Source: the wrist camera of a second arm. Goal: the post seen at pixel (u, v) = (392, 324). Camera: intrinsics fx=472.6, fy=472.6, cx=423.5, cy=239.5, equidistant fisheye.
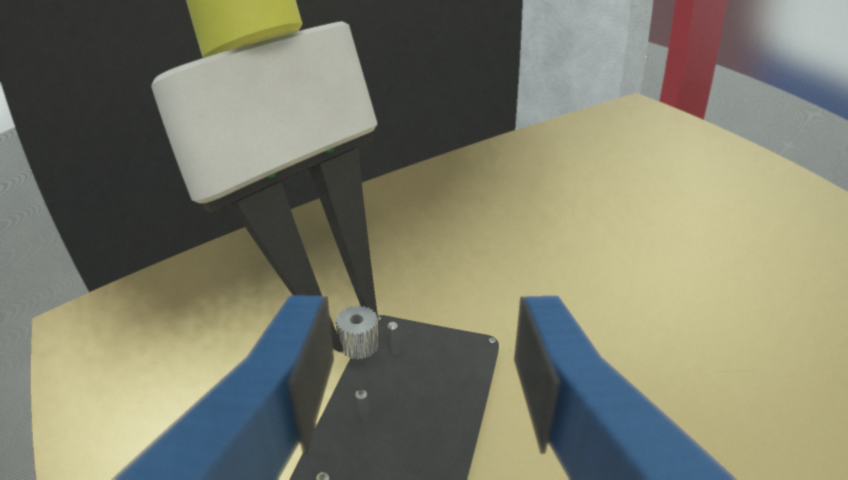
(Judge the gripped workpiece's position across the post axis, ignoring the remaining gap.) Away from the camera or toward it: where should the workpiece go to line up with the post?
Away from it

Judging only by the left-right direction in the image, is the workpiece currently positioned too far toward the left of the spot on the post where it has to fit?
Yes

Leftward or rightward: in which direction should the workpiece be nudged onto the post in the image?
Rightward

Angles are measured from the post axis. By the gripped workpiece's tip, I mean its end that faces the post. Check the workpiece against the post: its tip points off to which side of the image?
Left

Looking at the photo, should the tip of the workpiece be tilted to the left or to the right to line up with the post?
To the right.
